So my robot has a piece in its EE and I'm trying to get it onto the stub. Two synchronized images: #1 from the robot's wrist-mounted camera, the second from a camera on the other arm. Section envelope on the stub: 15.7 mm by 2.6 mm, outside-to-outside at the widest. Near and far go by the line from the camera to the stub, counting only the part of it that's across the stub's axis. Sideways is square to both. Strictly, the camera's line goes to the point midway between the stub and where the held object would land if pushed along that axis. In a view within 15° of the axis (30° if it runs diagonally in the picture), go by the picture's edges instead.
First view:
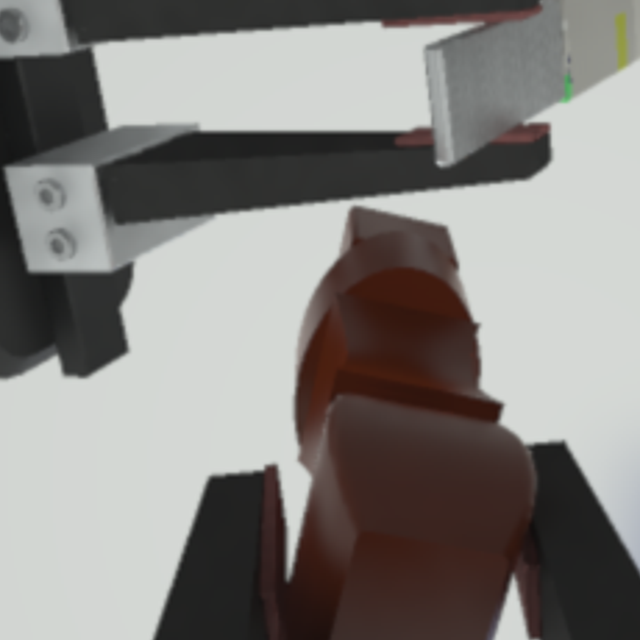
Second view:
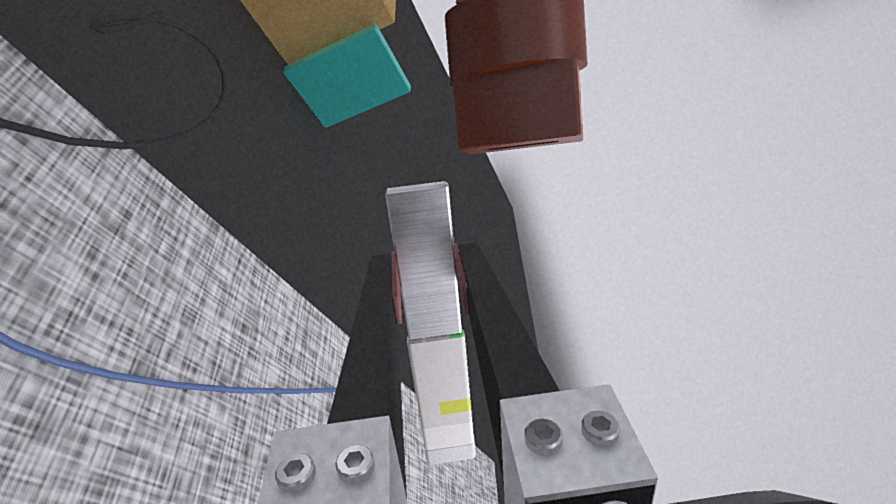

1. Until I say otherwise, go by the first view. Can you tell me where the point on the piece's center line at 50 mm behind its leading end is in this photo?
[395, 464]
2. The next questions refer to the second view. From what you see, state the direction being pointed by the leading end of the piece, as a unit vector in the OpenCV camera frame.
[0.09, 0.99, 0.09]
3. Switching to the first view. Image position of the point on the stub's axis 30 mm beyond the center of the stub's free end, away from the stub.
[333, 156]
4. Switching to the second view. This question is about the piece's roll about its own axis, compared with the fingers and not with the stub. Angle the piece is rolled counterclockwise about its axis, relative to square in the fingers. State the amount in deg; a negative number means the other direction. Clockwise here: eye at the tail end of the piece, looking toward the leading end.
-18.1
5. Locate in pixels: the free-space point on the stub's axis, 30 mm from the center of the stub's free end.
[400, 58]
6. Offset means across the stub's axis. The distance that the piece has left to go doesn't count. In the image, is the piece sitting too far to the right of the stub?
Yes
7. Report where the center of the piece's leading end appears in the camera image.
[521, 145]
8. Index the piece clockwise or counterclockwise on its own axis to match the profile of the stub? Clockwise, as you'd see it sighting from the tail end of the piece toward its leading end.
Counterclockwise
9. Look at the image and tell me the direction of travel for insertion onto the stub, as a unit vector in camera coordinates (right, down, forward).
[0.08, 0.84, 0.53]
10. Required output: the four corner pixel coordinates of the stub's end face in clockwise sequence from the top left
[387, 188], [445, 181], [445, 183], [387, 190]
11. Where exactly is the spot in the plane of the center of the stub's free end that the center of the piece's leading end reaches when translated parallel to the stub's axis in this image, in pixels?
[522, 186]
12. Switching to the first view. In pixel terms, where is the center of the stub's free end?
[436, 106]
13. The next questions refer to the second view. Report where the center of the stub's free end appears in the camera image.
[416, 185]
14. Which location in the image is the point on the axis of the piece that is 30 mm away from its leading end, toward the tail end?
[512, 8]
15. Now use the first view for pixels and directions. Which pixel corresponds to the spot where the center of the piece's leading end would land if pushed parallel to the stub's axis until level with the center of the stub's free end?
[408, 287]
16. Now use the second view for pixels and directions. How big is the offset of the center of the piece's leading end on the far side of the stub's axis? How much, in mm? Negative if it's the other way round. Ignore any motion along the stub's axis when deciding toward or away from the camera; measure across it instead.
-4.6
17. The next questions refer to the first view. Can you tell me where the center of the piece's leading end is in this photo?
[378, 309]
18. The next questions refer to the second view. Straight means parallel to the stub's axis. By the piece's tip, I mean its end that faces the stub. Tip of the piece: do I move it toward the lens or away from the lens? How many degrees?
Away from the lens, 27.3°
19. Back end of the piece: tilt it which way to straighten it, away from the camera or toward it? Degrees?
Toward the camera, 27.3°
